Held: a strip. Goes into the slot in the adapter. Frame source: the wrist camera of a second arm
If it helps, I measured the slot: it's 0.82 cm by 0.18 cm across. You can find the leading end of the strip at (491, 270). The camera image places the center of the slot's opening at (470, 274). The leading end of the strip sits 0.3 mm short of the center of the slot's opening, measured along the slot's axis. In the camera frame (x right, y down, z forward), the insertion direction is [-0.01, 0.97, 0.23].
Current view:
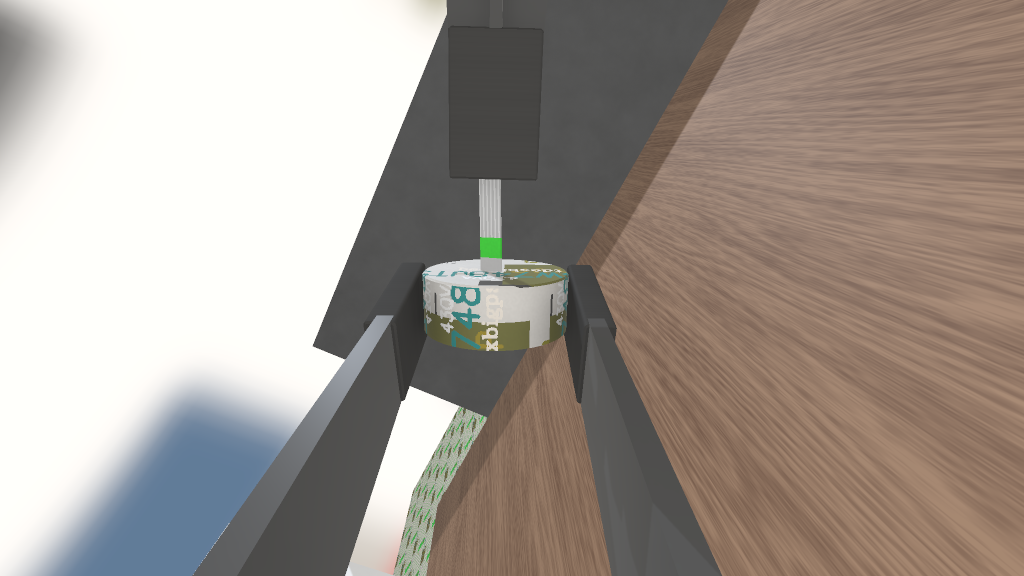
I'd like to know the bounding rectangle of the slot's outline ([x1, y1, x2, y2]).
[456, 273, 484, 274]
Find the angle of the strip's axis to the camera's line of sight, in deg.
81
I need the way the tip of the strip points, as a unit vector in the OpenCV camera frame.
[0.01, 0.98, 0.20]
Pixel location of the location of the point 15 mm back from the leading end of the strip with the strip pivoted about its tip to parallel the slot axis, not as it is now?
(491, 220)
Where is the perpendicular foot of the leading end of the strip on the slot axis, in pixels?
(470, 273)
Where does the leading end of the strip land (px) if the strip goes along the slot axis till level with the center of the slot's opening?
(491, 271)
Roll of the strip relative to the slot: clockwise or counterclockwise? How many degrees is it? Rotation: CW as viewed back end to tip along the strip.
29° clockwise
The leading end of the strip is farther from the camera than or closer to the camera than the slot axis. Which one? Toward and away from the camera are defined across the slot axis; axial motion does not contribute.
farther
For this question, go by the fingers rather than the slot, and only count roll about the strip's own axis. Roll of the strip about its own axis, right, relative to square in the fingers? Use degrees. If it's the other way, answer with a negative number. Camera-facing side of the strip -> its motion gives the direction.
-29
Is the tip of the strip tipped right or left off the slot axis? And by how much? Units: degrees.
1° right
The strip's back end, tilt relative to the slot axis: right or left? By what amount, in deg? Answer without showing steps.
1° left
